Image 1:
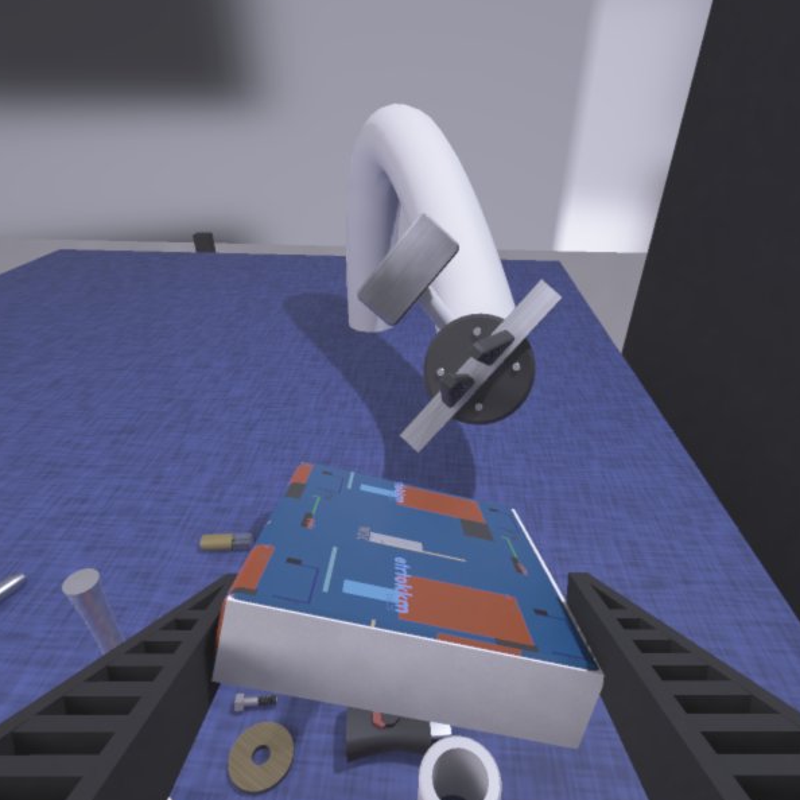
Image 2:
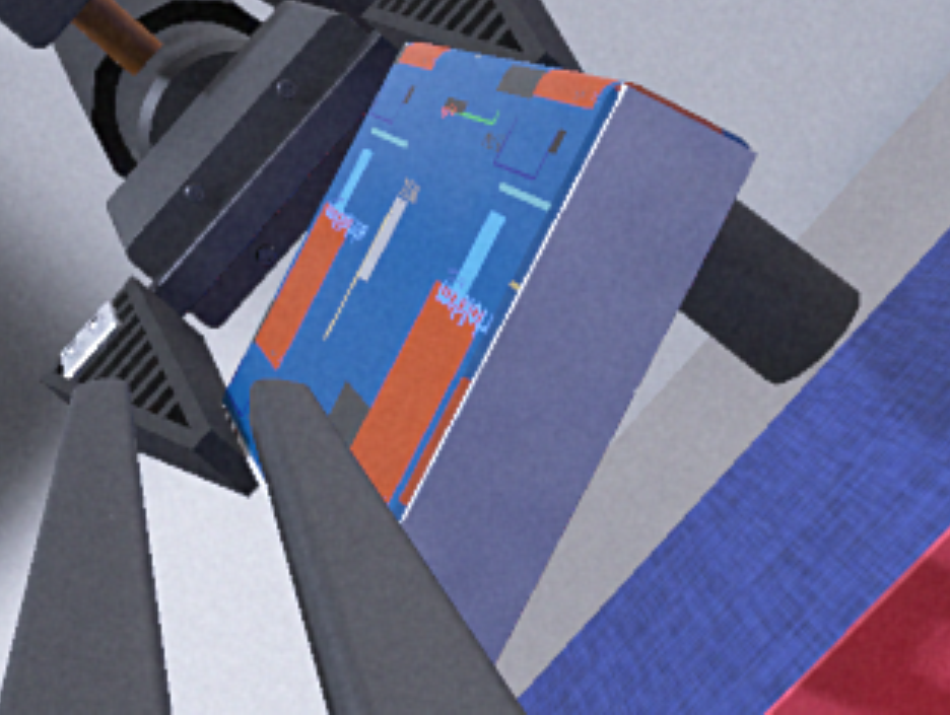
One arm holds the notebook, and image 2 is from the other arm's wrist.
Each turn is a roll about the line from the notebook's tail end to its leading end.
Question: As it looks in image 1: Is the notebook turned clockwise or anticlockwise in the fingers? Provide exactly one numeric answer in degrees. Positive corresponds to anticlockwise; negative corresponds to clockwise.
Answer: -14
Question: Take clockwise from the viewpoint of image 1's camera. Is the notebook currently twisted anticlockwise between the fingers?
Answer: No
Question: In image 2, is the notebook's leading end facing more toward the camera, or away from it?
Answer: Toward
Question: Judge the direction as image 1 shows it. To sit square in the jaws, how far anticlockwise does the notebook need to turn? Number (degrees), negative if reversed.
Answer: 14
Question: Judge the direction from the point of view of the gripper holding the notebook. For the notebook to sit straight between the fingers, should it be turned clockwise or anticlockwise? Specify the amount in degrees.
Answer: Anticlockwise, 14°
